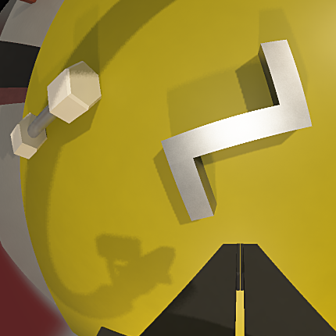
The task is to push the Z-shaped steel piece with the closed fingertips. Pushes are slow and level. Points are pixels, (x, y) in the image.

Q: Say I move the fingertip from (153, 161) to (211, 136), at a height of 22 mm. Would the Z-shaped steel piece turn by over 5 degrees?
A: No.
